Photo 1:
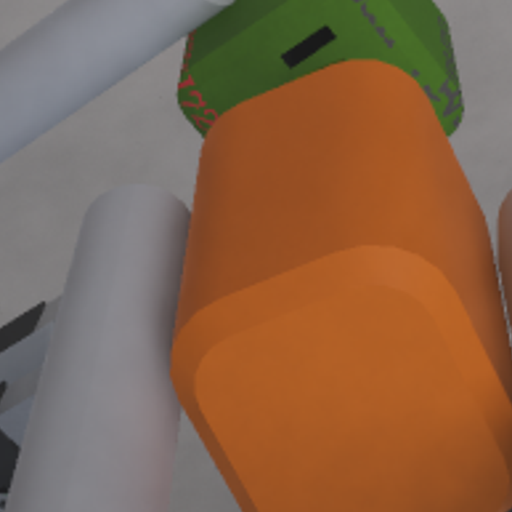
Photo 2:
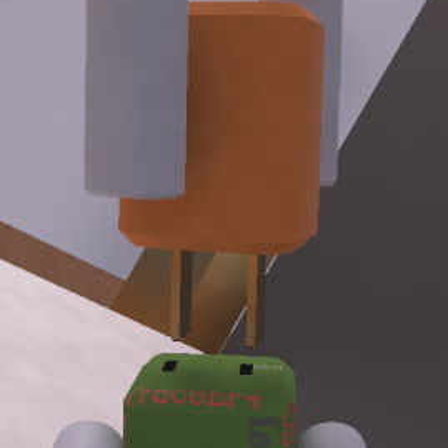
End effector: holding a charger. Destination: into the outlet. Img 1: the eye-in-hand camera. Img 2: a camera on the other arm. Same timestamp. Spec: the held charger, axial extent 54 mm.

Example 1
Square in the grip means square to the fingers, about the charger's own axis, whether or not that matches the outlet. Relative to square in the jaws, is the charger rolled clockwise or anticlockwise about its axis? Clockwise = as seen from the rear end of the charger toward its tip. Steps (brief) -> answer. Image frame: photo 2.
Across its tip, its midline runs from (176, 337) to (259, 345)
Square in the fingers, that would run from (184, 334) to (252, 348)
So it's rolled about 23° anticlockwise
=> Anticlockwise

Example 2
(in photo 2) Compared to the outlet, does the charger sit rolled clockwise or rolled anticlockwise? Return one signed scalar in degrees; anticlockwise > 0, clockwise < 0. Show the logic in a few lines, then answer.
Across its tip, its midline runs from (176, 337) to (259, 345)
Matched to the outlet, that would run from (174, 339) to (260, 342)
So it's rolled about 12° clockwise
=> -12

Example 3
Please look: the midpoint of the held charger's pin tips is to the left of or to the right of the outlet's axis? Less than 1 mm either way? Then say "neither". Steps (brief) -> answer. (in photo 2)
Tip at (217, 341), outlet at (208, 367)
Gap along the axis ≈ 4.6 mm
Pushed straight in, it lands at (216, 368)
Its miss has a component of 8.6 px to the right
Scale that way ≈ 6.04 px/mm
Offset = 8.6 / 6.04 = 1.4 mm
=> Right
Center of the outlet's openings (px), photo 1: (339, 85)
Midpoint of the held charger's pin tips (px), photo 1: (343, 116)
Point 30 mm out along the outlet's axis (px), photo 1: (343, 226)
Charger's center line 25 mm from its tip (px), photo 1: (347, 237)
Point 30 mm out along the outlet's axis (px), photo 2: (212, 187)
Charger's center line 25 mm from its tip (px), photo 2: (221, 189)
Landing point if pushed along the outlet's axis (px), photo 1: (343, 97)
